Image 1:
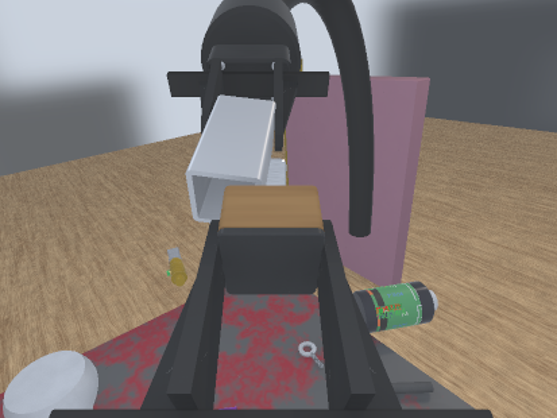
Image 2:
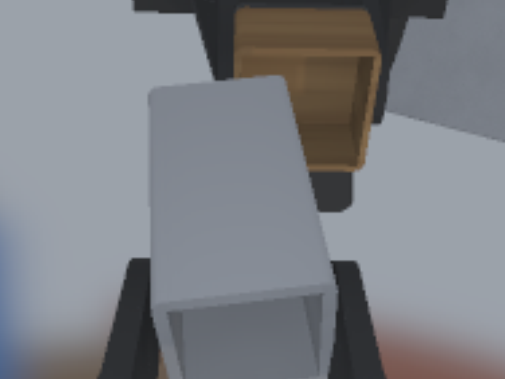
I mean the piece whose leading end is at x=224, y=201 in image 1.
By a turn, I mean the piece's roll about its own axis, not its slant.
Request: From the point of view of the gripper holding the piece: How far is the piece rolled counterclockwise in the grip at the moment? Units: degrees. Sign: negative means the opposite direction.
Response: 4
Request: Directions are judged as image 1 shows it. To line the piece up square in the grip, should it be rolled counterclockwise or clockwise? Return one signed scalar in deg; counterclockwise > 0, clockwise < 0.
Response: 4
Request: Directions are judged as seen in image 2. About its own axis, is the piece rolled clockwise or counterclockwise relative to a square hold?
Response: Counterclockwise
